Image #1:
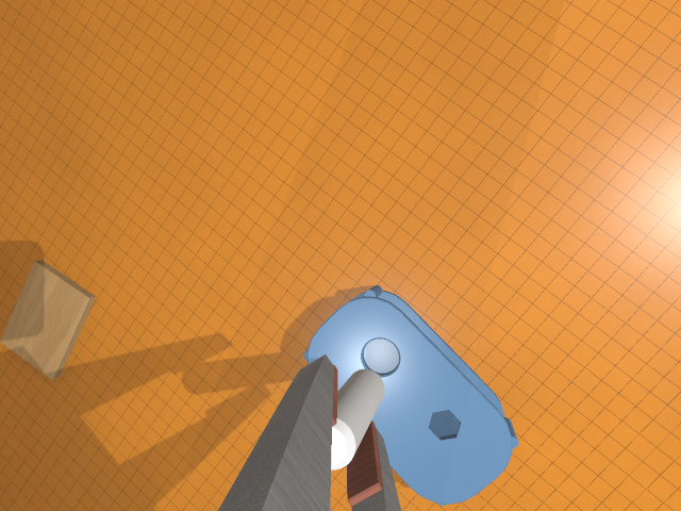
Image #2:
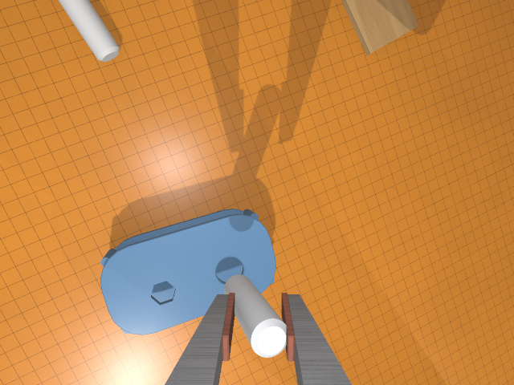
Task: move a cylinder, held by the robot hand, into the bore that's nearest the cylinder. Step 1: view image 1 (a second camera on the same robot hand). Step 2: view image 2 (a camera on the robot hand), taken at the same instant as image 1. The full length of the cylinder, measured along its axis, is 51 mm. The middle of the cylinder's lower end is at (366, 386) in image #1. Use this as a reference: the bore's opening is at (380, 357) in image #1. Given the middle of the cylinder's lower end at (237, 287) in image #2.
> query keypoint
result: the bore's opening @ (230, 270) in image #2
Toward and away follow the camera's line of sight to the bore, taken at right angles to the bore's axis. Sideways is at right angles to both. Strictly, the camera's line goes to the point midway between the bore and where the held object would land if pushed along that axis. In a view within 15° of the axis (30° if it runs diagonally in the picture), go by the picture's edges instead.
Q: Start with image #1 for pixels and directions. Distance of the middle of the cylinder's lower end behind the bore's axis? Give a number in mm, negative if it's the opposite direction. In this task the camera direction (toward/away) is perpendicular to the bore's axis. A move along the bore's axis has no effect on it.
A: 2.3
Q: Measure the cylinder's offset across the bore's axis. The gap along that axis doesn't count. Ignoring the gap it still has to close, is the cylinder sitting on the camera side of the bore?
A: No
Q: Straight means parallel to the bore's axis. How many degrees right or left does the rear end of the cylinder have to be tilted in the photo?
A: 1.9° right.
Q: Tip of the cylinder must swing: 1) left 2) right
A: 1
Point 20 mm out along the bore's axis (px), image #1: (372, 371)
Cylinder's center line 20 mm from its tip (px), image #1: (354, 405)
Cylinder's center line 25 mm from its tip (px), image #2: (251, 308)
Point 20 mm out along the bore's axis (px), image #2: (236, 282)
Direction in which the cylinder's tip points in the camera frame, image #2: [-0.28, -0.08, 0.96]
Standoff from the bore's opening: 30.8 mm
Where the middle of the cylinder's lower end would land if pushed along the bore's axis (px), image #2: (227, 268)
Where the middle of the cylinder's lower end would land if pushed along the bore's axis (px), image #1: (379, 362)
